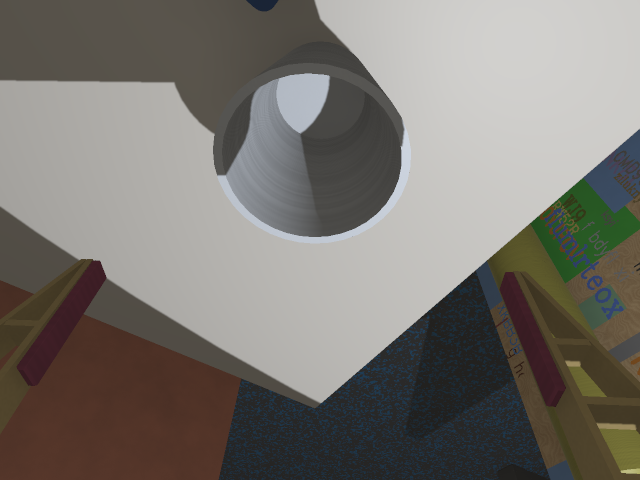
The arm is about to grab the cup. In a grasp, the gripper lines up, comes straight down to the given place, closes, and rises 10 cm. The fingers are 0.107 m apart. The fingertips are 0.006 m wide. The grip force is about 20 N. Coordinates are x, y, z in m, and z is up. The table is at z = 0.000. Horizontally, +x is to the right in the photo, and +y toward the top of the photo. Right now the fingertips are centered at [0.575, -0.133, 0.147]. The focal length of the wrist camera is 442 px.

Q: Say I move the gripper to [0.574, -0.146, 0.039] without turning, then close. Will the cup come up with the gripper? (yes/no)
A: yes
